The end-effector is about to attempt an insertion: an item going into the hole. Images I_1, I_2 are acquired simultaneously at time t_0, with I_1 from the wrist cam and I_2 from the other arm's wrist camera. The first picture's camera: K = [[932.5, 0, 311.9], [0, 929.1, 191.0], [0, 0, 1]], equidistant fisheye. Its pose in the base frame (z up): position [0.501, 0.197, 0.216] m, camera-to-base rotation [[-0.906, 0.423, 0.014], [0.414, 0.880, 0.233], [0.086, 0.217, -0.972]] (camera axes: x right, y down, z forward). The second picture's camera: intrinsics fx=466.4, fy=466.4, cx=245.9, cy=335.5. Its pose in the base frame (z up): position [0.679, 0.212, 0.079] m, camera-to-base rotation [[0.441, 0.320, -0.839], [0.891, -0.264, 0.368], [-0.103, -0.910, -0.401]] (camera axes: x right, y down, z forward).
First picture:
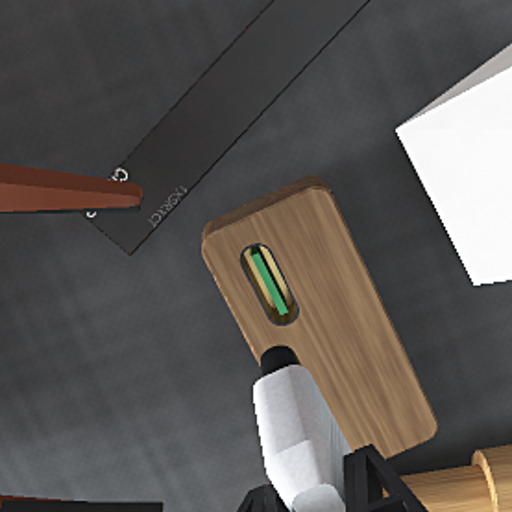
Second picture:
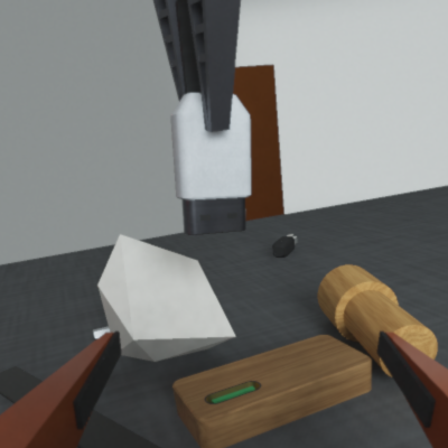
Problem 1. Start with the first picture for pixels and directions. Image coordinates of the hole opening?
x=269, y=285
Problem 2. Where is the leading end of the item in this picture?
x=295, y=392
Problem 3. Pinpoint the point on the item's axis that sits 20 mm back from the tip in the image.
x=309, y=446
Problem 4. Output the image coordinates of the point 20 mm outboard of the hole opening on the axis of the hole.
x=273, y=311
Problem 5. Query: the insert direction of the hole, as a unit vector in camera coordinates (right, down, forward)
[-0.09, -0.22, 0.97]
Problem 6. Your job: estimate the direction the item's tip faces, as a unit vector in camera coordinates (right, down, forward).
[-0.14, -0.30, 0.94]
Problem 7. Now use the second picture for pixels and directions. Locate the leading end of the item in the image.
x=215, y=231
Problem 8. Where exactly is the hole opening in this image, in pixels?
x=233, y=392
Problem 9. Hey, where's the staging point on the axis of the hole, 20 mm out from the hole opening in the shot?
x=227, y=348
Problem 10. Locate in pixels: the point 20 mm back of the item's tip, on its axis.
x=213, y=172
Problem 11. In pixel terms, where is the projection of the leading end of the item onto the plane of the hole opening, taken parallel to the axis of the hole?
x=236, y=389
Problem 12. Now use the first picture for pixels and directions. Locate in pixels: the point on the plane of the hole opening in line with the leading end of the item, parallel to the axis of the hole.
x=278, y=289
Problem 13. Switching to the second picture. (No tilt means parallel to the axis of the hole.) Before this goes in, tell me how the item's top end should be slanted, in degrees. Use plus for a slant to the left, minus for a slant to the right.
+5°
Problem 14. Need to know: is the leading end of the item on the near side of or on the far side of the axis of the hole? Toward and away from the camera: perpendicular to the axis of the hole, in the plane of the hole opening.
far side
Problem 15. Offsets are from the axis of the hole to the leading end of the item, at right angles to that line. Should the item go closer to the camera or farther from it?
Closer
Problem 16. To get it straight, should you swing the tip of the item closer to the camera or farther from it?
farther
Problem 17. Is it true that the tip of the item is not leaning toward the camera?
No
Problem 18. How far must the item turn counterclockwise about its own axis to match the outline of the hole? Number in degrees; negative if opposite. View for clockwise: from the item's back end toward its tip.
0
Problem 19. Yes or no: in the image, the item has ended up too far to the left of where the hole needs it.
No
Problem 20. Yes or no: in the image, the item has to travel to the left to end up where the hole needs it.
Yes
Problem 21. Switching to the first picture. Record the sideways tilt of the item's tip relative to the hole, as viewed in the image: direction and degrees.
Left, 3°
